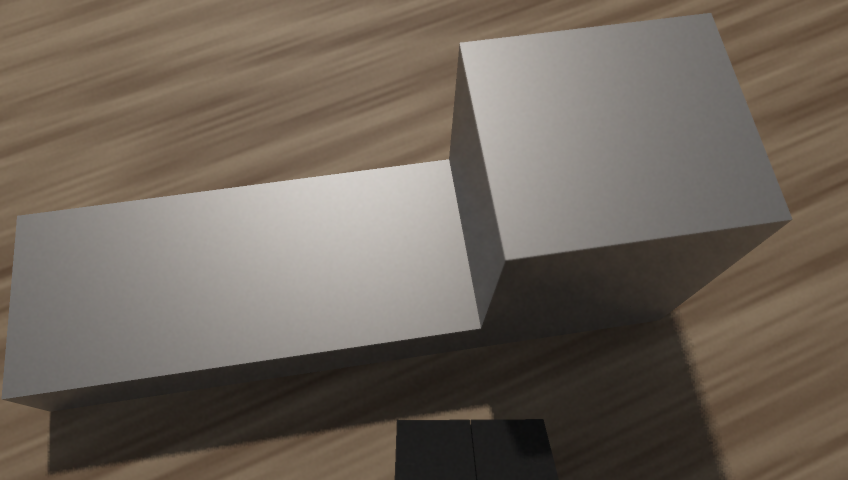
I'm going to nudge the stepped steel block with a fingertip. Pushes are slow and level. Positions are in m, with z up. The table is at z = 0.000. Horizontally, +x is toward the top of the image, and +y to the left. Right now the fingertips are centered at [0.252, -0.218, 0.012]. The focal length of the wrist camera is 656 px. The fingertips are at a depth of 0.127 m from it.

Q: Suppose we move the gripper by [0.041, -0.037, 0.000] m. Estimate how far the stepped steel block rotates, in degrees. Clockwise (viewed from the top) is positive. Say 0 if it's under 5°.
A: -15

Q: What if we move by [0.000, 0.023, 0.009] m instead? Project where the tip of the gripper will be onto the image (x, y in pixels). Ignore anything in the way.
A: [344, 436]

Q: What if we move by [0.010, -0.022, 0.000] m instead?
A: [579, 390]

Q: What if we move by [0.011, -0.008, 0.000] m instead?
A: [507, 385]

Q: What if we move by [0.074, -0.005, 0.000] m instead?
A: [481, 112]
